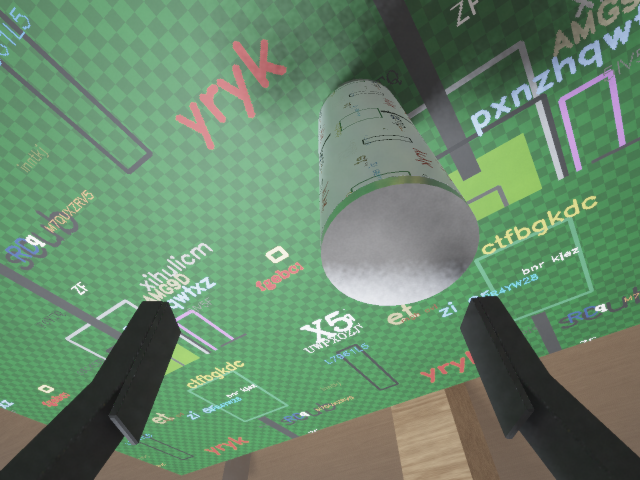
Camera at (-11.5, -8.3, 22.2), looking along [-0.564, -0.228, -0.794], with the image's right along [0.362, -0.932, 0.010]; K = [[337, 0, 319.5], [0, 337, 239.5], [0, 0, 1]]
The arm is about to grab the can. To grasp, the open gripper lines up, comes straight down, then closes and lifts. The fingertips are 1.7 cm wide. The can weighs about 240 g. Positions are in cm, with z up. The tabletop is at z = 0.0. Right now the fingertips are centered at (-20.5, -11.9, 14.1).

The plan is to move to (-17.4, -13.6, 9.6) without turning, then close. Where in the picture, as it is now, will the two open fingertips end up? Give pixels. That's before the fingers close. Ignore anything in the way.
(259, 199) and (504, 196)

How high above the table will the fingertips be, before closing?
9.6 cm

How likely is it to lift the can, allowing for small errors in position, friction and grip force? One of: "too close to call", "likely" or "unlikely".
likely
